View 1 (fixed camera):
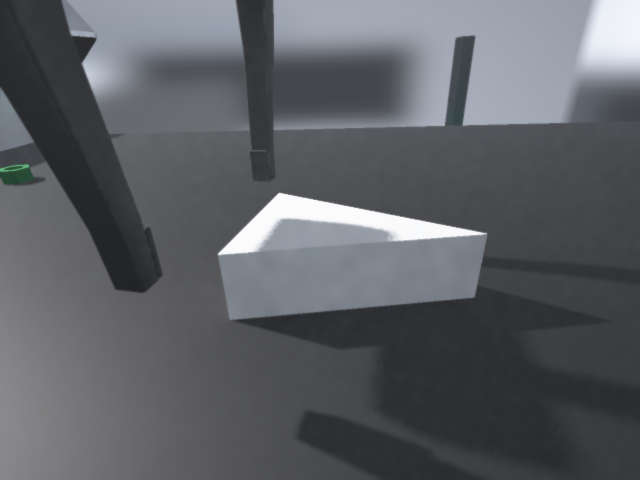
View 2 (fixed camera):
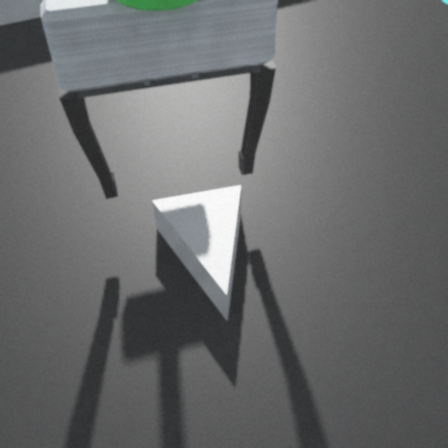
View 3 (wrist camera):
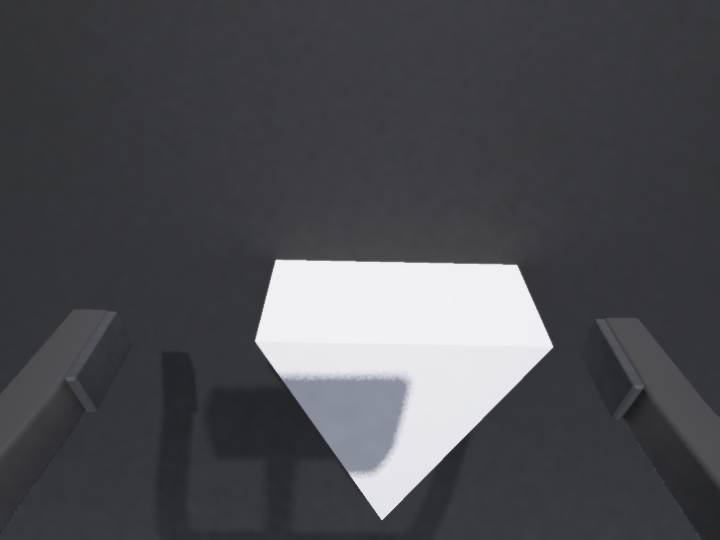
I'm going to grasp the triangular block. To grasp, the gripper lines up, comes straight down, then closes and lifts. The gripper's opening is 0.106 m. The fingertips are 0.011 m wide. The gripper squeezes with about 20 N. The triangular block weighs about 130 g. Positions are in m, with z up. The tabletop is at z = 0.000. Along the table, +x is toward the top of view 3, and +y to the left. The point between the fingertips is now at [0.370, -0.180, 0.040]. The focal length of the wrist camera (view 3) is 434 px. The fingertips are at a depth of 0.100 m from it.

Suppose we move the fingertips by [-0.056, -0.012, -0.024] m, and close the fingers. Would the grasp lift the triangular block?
Yes

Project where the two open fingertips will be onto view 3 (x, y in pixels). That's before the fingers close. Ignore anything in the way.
[241, 388] and [541, 392]

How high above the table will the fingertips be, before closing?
0.016 m

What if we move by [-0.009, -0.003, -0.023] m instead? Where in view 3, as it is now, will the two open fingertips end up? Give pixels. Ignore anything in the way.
[180, 292] and [551, 298]
